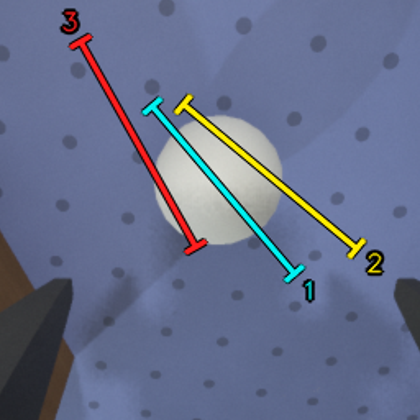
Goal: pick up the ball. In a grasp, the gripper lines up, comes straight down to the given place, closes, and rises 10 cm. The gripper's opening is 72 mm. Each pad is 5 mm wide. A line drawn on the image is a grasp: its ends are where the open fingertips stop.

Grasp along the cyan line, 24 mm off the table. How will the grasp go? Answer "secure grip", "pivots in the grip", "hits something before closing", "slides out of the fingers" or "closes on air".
secure grip
